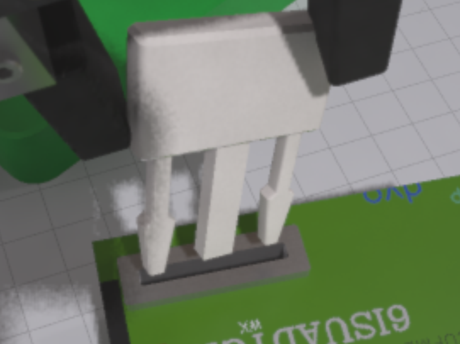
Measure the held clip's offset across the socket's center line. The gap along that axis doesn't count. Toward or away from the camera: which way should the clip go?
Away from the camera
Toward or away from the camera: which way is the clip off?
Toward the camera
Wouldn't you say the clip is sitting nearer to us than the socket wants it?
Yes
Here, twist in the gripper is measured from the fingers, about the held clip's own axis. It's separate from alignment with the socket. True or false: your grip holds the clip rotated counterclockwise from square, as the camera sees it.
True
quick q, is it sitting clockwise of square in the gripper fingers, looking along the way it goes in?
no
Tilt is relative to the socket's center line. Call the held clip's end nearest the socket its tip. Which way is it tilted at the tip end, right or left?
left
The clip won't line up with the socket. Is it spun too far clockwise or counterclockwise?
It's spun 15° too far counterclockwise.
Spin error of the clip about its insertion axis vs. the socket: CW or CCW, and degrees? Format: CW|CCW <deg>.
CCW 15
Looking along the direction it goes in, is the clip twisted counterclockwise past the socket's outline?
Yes.
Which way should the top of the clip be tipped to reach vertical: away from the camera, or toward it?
toward
